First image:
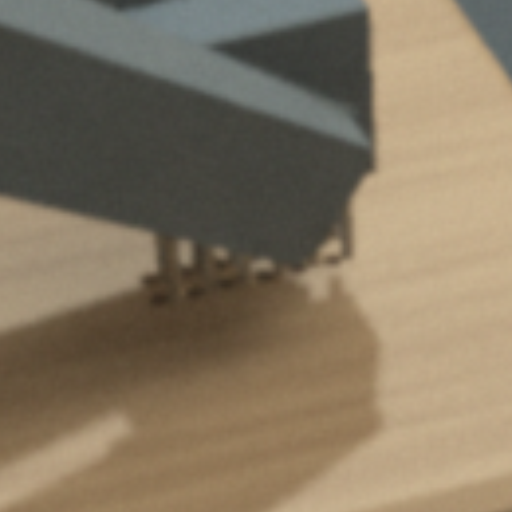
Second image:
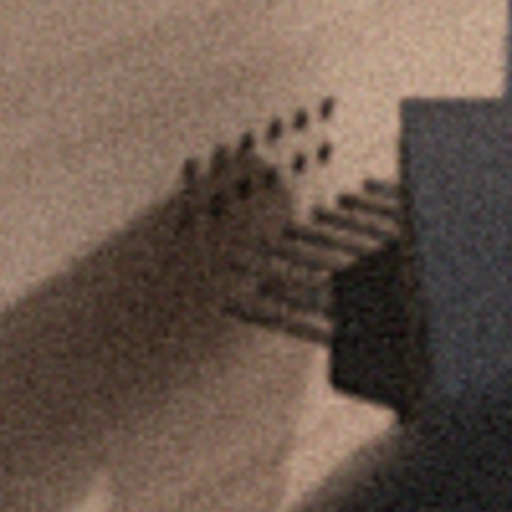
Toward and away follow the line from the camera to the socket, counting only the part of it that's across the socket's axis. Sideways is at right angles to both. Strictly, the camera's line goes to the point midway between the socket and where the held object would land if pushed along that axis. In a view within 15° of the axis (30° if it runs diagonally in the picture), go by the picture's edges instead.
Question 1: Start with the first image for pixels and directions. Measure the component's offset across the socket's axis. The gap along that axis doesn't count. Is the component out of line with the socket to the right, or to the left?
right
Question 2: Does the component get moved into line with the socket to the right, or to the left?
left
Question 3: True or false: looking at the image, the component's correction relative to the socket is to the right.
False
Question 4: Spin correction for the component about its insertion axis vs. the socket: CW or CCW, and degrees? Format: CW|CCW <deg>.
CW 2
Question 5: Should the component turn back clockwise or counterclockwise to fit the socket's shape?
clockwise
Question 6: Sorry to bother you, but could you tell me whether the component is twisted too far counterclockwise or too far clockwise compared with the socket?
Counterclockwise
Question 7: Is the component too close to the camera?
Yes.
